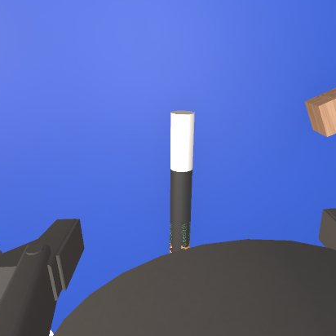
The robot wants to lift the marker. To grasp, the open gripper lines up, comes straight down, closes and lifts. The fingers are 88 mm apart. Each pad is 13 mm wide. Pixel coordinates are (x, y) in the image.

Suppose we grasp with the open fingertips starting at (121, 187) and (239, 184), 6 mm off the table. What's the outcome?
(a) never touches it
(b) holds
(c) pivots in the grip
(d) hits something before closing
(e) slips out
b
